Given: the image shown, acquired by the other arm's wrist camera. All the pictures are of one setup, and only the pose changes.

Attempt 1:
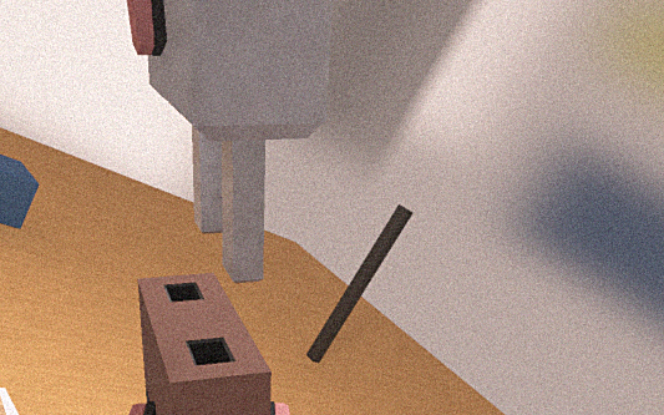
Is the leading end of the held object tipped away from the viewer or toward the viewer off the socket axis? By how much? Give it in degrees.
0.3° toward
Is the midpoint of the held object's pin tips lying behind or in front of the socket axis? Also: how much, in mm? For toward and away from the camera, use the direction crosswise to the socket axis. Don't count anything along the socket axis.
3 mm behind
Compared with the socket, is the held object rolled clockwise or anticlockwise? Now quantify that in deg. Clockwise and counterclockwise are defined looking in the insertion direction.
0.0°
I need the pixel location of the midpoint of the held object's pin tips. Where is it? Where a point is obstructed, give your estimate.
(224, 250)

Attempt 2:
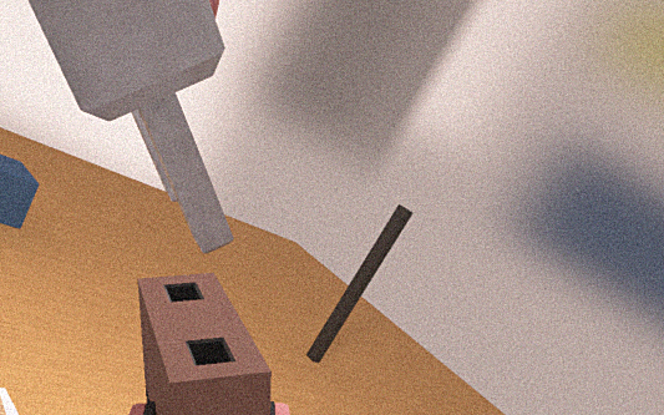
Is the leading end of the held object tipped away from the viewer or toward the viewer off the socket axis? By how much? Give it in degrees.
5.0° away
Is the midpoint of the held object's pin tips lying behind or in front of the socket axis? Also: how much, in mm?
3 mm in front
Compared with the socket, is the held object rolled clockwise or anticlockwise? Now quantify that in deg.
0.6° anticlockwise
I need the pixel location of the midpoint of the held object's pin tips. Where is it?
(196, 214)

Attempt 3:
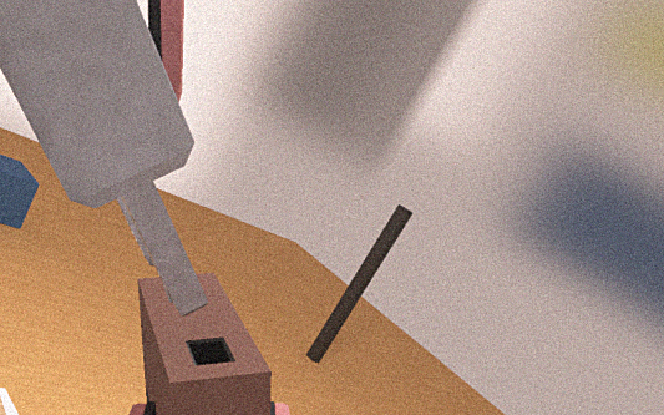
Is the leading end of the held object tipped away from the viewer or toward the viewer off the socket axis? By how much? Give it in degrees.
2.8° away
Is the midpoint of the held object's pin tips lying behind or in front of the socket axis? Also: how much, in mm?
2 mm behind
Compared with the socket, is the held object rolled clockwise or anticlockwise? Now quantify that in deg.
3.9° anticlockwise
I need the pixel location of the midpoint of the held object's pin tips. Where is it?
(173, 278)

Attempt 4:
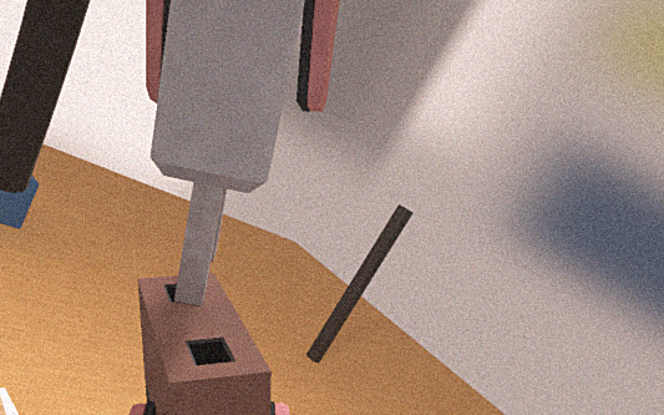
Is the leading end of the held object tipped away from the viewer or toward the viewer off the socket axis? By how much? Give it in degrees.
1.1° toward
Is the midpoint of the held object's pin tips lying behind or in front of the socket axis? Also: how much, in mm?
13 mm behind
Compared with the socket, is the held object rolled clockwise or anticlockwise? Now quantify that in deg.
16.1° clockwise
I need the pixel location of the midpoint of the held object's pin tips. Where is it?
(197, 275)

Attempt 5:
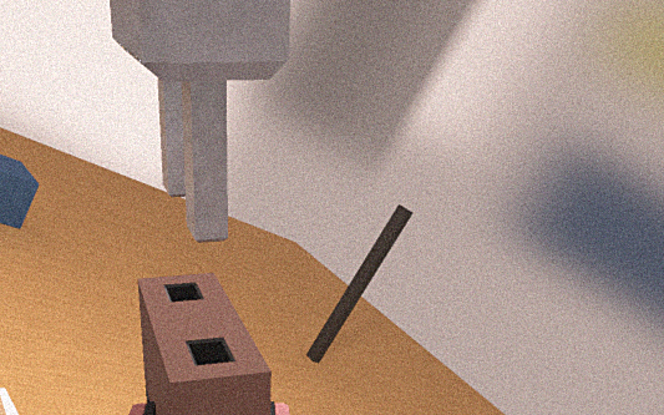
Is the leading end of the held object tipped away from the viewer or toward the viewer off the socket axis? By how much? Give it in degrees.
0.0°
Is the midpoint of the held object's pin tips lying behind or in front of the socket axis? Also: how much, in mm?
0 mm
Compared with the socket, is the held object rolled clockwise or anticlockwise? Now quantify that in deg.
0.0°
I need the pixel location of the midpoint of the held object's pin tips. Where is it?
(191, 211)

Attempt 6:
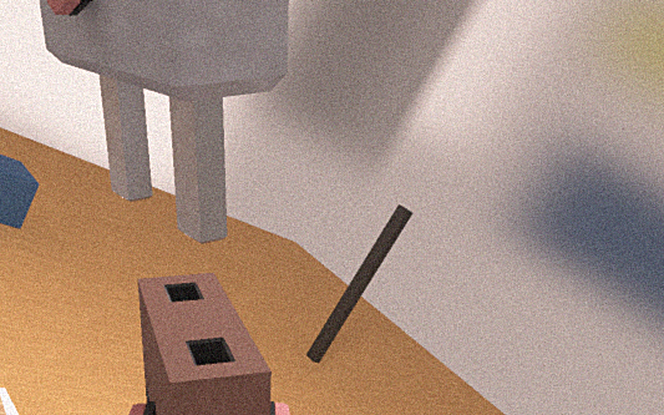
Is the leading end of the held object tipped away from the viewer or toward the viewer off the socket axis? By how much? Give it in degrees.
2.4° away
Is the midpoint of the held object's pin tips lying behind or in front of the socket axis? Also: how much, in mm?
5 mm behind
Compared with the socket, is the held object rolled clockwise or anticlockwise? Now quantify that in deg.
18.9° anticlockwise
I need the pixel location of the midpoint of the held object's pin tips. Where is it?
(164, 214)

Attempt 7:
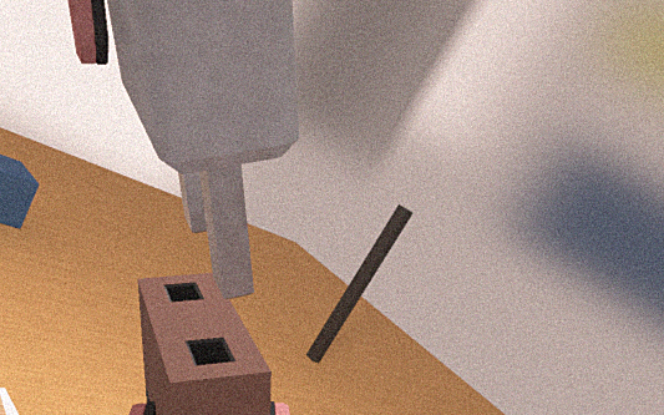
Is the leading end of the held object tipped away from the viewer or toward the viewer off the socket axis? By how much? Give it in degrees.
6.5° away
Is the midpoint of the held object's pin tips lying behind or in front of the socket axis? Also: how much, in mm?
1 mm behind
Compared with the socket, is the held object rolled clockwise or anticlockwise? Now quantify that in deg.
0.0°
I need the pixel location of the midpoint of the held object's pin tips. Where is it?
(216, 254)
